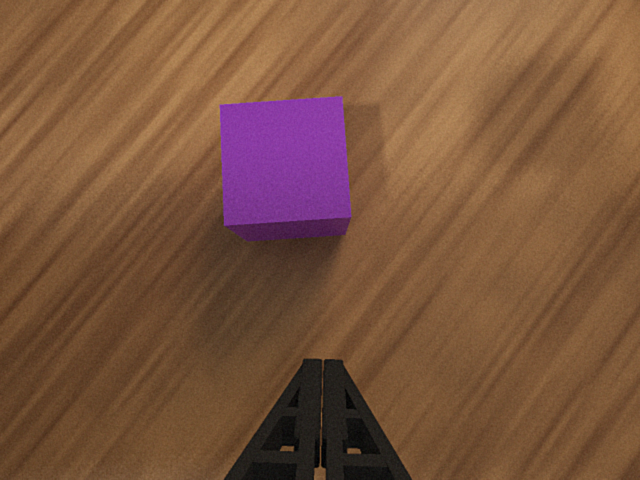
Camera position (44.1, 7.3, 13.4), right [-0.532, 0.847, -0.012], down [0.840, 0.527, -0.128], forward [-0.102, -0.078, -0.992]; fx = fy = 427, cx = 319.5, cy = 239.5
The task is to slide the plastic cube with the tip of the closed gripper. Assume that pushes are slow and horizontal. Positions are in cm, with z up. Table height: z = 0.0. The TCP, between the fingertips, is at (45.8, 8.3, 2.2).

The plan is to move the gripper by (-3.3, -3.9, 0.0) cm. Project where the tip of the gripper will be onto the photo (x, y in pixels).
(264, 184)

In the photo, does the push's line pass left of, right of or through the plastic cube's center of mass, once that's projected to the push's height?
Left of it

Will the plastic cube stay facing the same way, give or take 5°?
No
